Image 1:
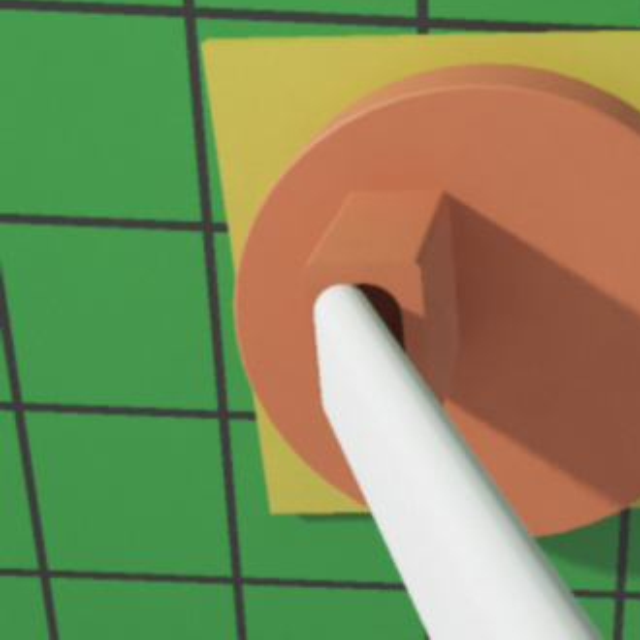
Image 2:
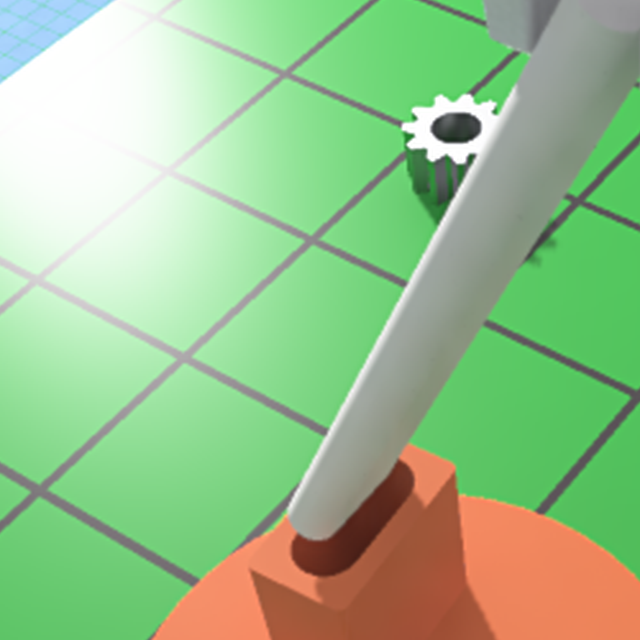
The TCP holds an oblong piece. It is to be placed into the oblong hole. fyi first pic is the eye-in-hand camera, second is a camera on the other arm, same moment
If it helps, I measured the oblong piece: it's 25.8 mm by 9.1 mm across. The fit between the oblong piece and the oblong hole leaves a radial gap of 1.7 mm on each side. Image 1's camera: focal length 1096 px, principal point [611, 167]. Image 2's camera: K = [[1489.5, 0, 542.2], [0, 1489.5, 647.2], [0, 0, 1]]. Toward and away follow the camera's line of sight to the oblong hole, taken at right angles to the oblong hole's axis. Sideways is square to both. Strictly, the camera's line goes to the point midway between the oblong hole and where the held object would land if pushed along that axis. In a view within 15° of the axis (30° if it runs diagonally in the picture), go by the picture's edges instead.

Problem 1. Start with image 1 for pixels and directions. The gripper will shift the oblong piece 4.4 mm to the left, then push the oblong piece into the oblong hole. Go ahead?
No. That move goes the wrong way. Tilt the oblong piece's rear end 19.8 deg to the left and 16.3 deg away from the viewer, pivoting on its tip. Shift the oblong piece 4.4 mm to the right. Then slide it straight in.
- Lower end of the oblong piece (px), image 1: [345, 353]
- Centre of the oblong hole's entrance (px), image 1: [370, 356]
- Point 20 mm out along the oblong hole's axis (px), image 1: [345, 418]
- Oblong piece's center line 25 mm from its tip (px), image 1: [377, 411]
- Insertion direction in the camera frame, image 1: [0.00, -0.34, 0.94]
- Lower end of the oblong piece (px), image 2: [341, 486]
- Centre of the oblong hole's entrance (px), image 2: [353, 514]
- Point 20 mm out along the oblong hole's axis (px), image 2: [338, 438]
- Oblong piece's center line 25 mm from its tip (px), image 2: [384, 413]
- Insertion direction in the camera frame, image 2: [0.02, 0.55, 0.84]
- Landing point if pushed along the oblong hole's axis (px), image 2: [343, 497]
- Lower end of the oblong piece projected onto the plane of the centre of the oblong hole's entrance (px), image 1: [348, 345]
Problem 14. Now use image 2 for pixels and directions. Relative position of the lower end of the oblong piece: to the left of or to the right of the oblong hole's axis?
Left
